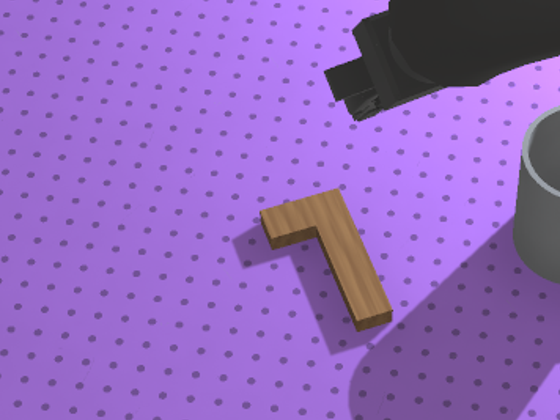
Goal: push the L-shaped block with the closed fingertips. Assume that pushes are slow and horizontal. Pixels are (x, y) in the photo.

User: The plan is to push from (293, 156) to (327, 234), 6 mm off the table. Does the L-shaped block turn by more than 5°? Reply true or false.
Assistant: false
